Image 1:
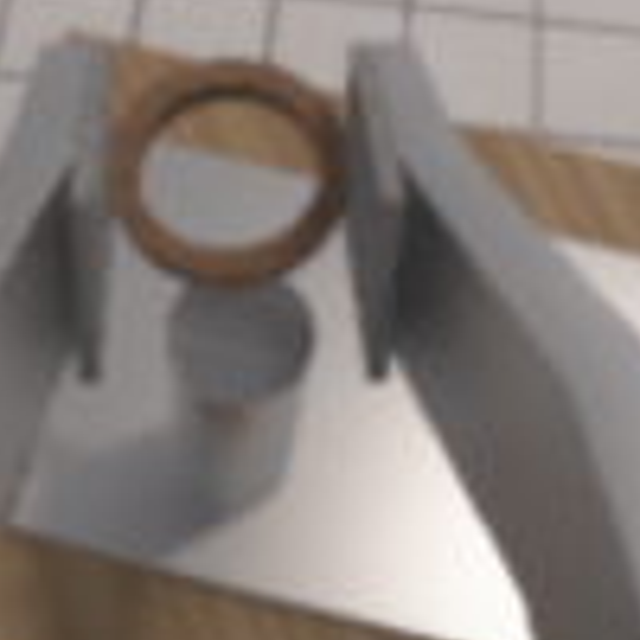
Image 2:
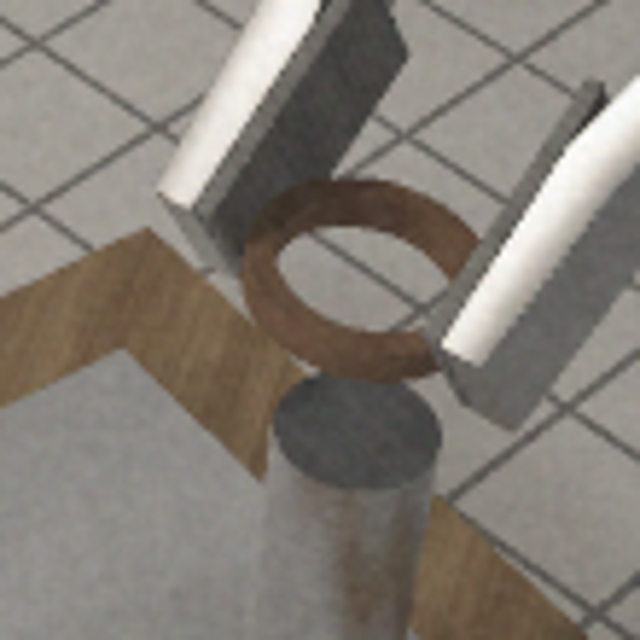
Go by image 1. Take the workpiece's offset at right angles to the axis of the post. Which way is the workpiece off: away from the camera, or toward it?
away
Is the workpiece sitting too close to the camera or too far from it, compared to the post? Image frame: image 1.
Too far
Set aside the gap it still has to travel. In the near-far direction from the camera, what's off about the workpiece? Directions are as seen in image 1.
It's too far from the camera.
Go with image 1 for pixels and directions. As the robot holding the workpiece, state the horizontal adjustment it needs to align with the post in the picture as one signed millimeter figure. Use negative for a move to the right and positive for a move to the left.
-2.5 mm
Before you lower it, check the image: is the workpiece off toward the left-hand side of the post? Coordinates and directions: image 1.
Yes
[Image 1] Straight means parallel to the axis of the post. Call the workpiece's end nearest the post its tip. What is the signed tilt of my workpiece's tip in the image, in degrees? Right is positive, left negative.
4°
